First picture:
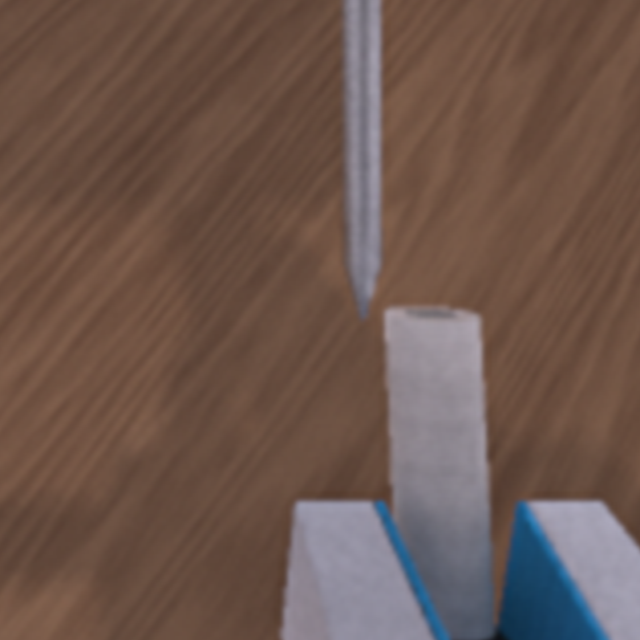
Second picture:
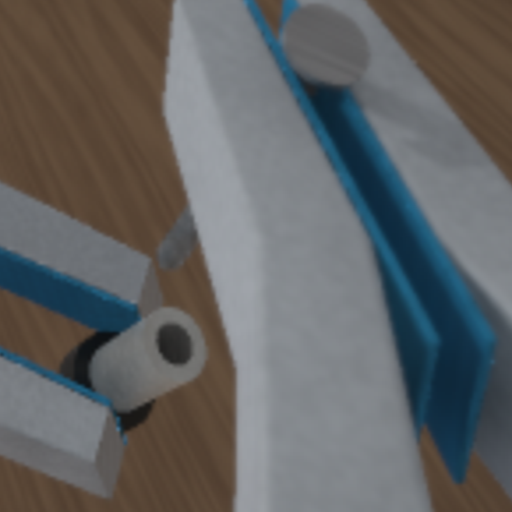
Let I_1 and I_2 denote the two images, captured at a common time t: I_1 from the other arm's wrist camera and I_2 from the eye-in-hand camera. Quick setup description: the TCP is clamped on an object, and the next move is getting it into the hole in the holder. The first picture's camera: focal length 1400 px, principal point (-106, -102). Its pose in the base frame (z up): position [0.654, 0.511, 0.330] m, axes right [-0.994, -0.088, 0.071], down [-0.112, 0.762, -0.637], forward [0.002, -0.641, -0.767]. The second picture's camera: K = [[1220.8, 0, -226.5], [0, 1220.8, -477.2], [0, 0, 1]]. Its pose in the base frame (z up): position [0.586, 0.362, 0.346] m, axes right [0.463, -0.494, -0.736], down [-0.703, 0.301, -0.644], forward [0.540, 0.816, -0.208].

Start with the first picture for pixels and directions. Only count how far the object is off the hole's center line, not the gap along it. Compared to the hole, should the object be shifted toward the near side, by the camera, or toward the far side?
Toward the far side, 4.8 mm.
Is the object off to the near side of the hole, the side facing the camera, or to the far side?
near
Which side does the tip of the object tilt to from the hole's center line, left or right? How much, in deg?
2.1 deg left
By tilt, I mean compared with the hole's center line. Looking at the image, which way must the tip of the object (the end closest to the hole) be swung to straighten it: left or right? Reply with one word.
right
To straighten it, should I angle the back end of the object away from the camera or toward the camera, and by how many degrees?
Away from the camera, 5.2 degrees
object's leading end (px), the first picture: (362, 319)
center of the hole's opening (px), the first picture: (431, 314)
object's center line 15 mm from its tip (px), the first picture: (361, 98)
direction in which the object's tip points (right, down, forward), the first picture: [-0.01, 1.00, -0.03]
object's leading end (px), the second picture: (161, 267)
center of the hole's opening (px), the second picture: (174, 343)
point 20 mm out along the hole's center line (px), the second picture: (244, 302)
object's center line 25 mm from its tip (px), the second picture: (219, 189)
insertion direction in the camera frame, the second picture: [-0.07, 0.68, 0.73]
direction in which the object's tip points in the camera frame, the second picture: [0.02, 0.71, 0.71]
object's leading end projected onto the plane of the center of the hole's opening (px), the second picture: (161, 267)
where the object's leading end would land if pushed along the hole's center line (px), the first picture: (362, 321)
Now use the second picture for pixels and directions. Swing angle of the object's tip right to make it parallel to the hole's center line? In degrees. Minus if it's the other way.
-5.1
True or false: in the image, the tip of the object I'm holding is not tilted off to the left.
True
